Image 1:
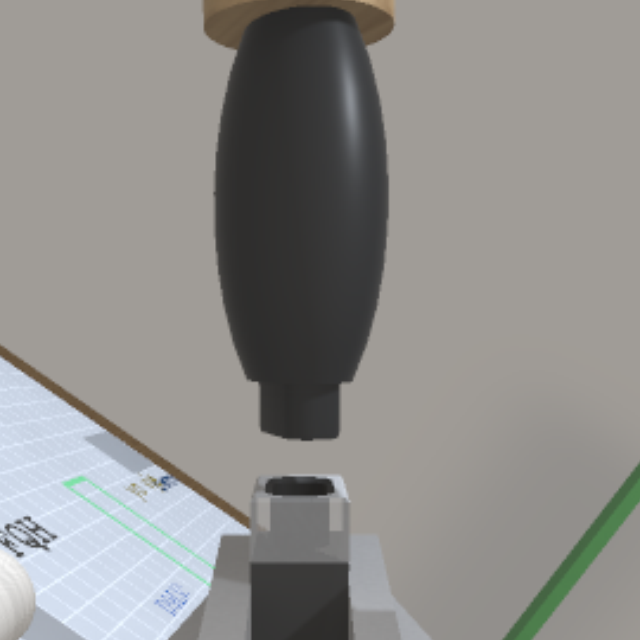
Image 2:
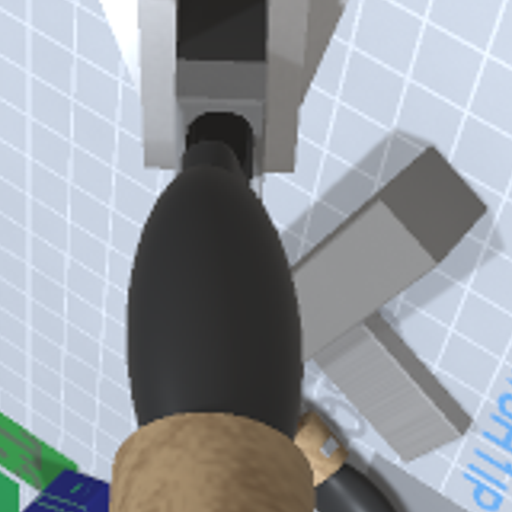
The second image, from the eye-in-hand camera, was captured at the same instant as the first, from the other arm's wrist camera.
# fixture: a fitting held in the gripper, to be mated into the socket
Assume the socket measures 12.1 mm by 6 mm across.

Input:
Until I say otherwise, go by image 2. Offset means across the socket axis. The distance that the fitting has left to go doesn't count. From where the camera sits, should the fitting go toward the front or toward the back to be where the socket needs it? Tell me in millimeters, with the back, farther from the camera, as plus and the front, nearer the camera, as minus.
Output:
+2.1 mm
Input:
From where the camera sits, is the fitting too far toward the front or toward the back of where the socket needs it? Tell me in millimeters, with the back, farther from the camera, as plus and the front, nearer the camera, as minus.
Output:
-2.1 mm
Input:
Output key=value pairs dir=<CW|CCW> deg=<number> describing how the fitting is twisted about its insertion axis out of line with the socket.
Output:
dir=CCW deg=22
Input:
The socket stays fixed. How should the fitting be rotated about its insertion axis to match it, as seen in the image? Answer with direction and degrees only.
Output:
clockwise 22 degrees
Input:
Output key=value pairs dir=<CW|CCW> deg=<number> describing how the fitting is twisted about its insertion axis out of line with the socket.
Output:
dir=CCW deg=22
